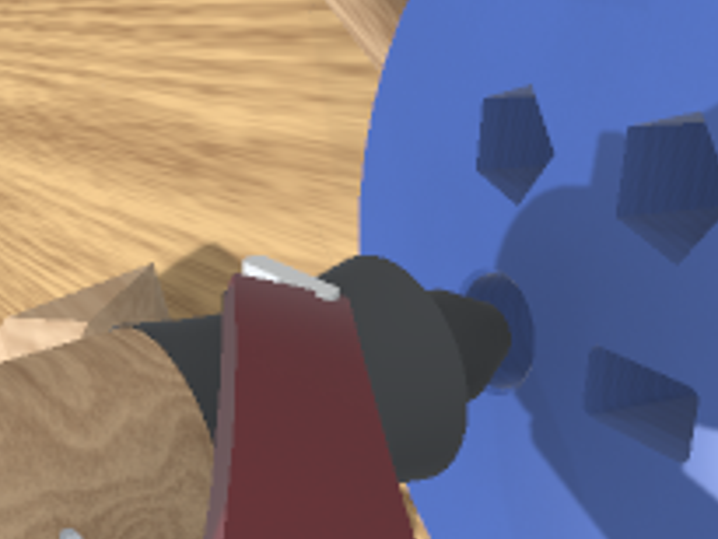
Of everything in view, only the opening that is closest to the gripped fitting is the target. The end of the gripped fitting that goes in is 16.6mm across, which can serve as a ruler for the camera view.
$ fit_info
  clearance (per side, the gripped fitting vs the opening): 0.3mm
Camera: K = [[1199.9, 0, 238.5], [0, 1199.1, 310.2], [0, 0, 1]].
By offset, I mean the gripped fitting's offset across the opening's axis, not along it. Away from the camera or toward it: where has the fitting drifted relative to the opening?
Toward it

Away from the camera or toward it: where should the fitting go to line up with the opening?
Away from it

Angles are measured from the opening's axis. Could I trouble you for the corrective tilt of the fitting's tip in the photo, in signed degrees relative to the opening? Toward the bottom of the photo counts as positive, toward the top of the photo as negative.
+9°

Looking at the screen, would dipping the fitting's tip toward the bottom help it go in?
Yes

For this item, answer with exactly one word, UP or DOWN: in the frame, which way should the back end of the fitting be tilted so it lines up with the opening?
UP

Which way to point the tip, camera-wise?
Toward the camera.

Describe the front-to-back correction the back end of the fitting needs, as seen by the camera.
Leaning away from the camera

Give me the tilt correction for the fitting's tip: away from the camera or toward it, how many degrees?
Toward the camera, 4°
